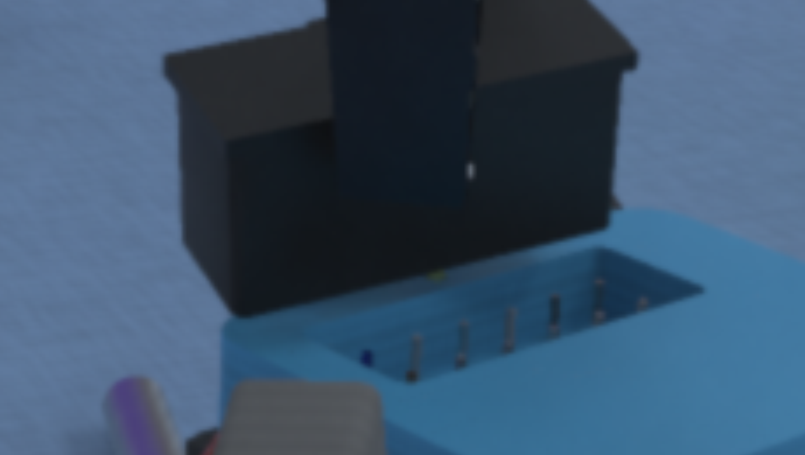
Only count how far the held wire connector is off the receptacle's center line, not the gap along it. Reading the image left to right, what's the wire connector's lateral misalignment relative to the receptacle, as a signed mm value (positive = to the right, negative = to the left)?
-10.8 mm

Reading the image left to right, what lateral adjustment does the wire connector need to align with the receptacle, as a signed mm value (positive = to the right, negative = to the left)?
+10.8 mm

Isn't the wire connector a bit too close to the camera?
No

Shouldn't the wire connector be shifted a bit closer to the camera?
Yes

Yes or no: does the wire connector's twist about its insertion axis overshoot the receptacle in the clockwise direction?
Yes

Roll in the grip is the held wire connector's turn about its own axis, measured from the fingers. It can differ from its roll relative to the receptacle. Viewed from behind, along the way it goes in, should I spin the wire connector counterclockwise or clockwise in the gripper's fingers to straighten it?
clockwise

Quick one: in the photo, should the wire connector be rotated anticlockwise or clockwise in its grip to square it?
It should be rotated clockwise in its grip.

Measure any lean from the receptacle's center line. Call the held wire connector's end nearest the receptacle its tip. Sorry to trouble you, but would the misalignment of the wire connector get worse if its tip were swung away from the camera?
Yes

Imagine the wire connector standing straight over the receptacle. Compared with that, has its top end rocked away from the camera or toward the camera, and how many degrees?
Toward the camera, 15 degrees.
